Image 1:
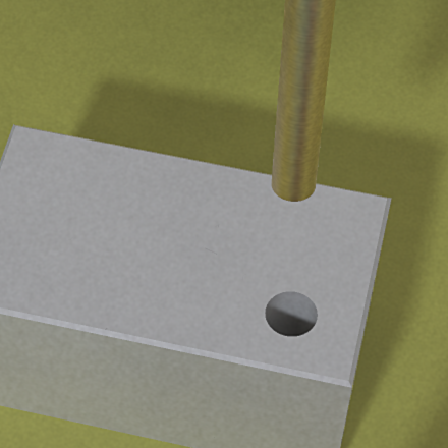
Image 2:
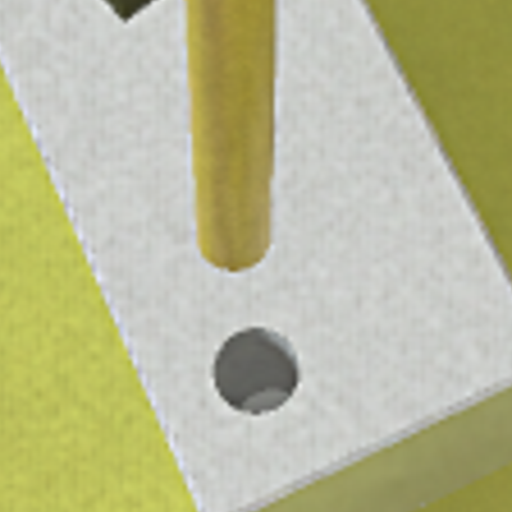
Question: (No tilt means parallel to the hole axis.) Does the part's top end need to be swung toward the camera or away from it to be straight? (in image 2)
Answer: The top end needs to be swung toward the camera.
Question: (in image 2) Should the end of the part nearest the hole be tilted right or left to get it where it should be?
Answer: right
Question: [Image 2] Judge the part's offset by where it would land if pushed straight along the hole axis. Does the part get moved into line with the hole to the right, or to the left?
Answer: left
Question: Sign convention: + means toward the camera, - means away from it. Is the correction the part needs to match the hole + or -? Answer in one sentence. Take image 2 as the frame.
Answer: The correction is +.
